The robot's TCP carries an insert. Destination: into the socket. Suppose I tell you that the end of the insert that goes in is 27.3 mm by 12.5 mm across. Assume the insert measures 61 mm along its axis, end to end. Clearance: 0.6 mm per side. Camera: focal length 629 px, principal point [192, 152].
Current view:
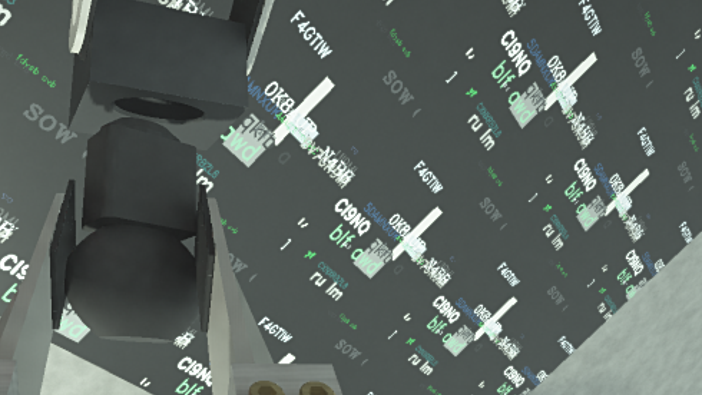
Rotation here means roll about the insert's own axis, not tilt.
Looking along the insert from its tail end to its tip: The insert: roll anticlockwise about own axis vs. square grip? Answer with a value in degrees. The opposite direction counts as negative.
-30.1
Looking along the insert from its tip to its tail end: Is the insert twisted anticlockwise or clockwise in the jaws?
Anticlockwise
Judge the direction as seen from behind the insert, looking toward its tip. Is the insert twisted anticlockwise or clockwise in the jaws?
Clockwise
